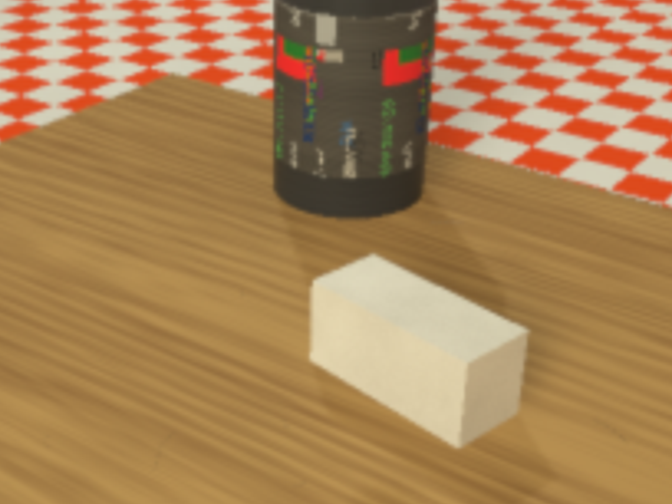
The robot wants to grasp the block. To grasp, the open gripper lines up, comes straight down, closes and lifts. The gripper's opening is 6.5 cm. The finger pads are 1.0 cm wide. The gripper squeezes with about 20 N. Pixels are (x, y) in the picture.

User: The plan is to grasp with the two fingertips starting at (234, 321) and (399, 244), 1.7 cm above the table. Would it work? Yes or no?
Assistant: No
